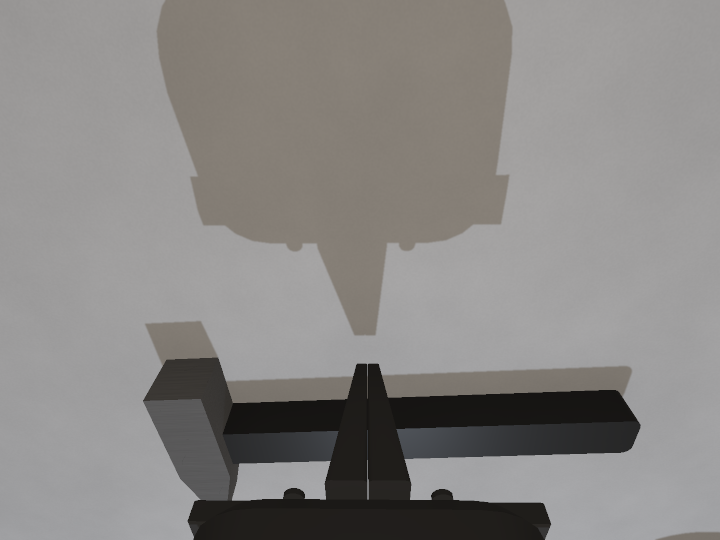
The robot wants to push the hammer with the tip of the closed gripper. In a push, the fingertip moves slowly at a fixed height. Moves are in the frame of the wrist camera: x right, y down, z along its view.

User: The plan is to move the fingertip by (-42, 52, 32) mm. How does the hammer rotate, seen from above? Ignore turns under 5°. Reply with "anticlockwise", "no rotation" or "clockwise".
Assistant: clockwise

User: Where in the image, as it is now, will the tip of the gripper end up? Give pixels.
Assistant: (269, 473)
